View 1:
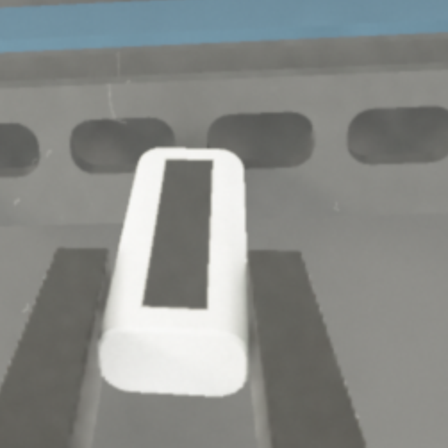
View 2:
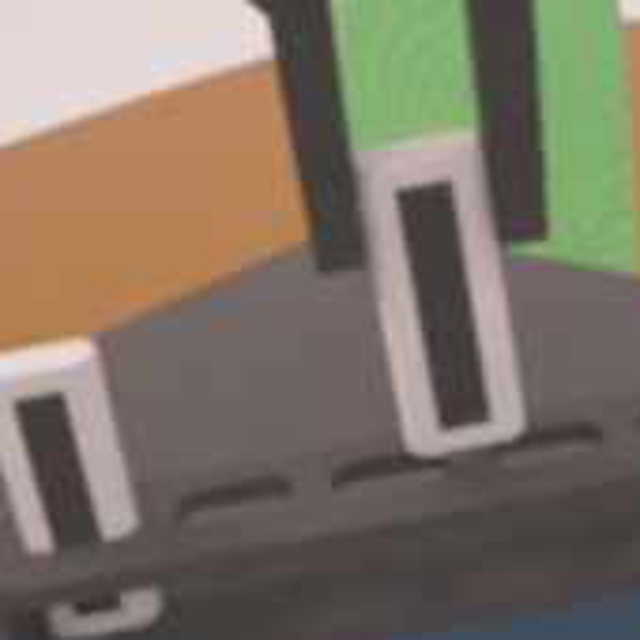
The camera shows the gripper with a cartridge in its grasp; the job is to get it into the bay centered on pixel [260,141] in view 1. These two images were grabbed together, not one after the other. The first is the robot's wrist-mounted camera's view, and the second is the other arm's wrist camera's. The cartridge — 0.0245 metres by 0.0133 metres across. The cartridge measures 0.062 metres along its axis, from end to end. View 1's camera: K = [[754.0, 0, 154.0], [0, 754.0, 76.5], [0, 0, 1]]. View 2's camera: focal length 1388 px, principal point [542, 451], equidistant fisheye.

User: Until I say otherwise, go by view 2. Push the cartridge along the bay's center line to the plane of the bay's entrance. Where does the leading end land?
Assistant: [469, 465]
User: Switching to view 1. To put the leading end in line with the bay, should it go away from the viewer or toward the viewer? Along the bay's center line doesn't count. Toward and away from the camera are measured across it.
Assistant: Toward
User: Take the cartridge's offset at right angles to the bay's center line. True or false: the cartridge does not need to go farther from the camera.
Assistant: True
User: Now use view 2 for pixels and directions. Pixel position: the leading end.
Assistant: [465, 434]
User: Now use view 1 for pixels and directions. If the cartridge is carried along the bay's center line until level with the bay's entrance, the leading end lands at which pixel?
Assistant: [190, 159]
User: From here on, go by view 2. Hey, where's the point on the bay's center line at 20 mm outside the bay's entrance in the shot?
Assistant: [536, 357]
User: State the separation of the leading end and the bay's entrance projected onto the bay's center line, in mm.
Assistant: 7.6 mm
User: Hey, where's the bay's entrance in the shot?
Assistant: [545, 442]
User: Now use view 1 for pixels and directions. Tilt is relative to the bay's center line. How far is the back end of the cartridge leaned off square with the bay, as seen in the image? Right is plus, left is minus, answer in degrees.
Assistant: -3°
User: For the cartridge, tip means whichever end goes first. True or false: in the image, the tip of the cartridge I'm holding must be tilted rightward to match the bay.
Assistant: False
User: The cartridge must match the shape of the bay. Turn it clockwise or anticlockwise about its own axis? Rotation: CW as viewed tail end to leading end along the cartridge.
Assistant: Anticlockwise
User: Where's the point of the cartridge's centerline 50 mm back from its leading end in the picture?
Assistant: [177, 313]
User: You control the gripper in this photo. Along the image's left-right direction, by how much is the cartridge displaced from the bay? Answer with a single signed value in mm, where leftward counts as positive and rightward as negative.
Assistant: +17.5 mm
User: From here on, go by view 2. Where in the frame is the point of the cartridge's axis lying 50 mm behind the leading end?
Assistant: [425, 209]
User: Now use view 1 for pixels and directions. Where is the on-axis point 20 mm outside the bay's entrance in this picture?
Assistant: [268, 180]
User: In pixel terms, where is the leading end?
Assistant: [190, 173]
